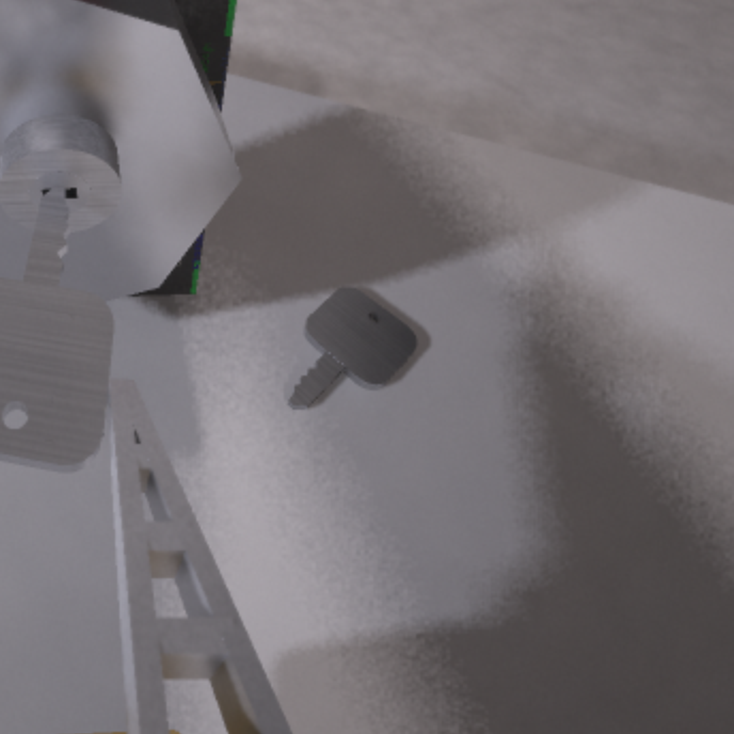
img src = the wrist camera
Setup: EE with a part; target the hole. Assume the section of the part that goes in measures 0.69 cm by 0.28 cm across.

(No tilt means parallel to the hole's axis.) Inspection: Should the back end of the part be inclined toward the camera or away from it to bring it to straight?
The back end should be inclined 6° toward the camera.
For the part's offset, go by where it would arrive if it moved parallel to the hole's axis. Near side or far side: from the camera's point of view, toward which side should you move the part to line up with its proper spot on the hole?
Far side
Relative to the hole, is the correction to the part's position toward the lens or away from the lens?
Away from the lens
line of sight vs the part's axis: 54 deg
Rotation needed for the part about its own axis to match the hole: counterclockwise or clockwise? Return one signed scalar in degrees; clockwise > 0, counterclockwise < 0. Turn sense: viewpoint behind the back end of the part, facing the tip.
-3
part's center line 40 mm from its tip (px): (20, 394)
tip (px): (60, 191)
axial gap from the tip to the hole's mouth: 0 mm
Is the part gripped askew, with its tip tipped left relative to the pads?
no
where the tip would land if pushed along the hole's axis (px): (60, 189)
